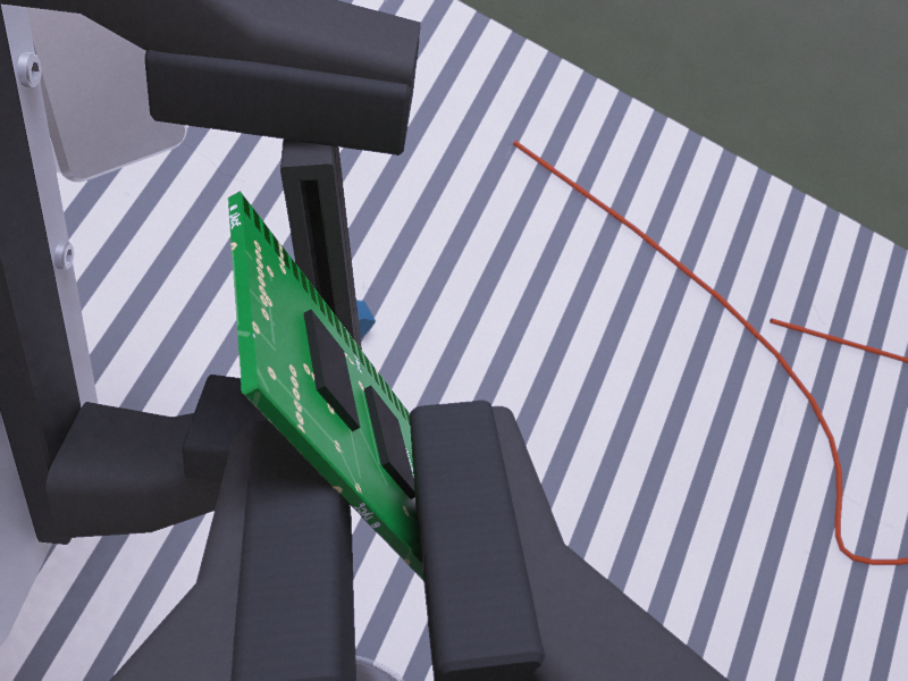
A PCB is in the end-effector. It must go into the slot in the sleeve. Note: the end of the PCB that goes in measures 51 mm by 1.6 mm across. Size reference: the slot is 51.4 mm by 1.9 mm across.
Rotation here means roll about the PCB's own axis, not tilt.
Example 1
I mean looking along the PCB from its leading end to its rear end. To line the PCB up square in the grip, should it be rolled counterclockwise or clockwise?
counterclockwise
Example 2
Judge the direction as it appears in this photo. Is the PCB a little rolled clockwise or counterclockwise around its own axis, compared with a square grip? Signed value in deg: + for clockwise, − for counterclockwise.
-23.5
